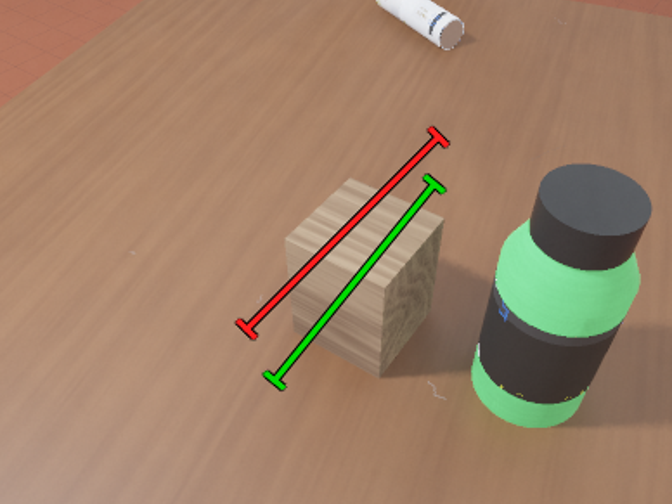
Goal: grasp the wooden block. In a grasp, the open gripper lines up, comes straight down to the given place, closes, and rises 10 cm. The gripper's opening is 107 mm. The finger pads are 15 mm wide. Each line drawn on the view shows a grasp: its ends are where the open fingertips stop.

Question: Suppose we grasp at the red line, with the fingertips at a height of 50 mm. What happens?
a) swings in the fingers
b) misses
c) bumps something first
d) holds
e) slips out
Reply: b
